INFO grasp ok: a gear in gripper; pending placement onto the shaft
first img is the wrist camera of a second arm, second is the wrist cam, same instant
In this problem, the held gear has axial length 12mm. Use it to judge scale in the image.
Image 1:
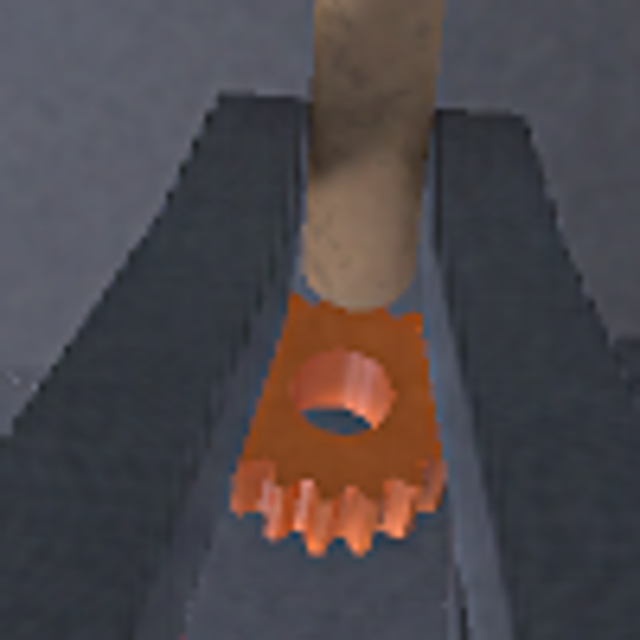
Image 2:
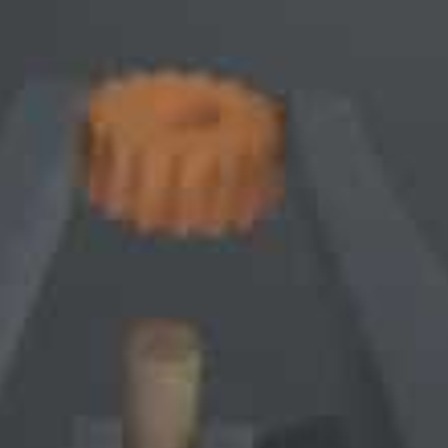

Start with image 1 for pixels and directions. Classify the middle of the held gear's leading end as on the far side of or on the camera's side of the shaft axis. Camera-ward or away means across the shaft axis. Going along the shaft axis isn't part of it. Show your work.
Image 1: leading end at x=342, y=391, shaft at x=359, y=265
Image 2: leading end at x=177, y=185, shaft at x=164, y=342
Let g be the gap along the axis, d the offset away from image 1's camera, and s the offset to the right in image 1
s ≈ -0.8 mm
In image 1 it looks 14.3 mm out along the axis: 0.61 g - 0.79 d = 14.3
In image 2 it looks 23.0 mm out along the axis: 0.81 g + 0.59 d + 0.01 s = 23.0
Solving: g = 26.6 mm, d = 2.5 mm
So: far side

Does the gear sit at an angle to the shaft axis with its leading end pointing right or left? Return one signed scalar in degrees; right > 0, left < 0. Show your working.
Leading end at x=342, y=391
10 mm back along its center line: x=332, y=437
If it were straight, that would be at x=338, y=438
The difference has a component of 5.7 px left
At about 8.63 px/mm, that's 5.7 / 8.63 = 0.7 mm
Its back end leans asin(0.7 / 10) = 4° that way, so its leading end points right
So: 4

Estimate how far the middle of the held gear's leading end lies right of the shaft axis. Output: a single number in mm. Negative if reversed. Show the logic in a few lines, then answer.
Leading end at x=342, y=391, shaft at x=359, y=265
Gap along the axis ≈ 26.7 mm
Pushed straight on, it lands at x=353, y=246
Its miss has a component of 7.5 px left
Scale that way ≈ 9.96 px/mm
Offset = 7.5 / 9.96 = 0.8 mm
So: -0.8
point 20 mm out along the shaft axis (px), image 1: x=350, y=376
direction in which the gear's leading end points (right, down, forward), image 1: [0.09, -0.75, -0.65]
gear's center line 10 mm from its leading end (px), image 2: x=184, y=124
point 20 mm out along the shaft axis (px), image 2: x=169, y=232
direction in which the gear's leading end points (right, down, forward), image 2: [-0.10, 0.95, 0.30]
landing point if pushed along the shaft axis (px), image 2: x=169, y=333
